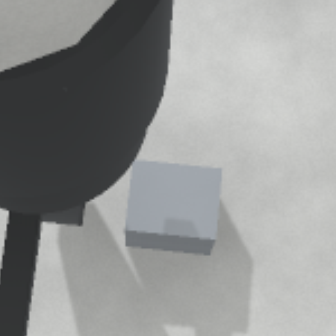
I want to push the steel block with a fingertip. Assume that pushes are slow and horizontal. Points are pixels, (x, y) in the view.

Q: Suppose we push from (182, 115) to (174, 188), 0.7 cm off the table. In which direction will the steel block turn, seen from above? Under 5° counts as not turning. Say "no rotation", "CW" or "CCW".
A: no rotation
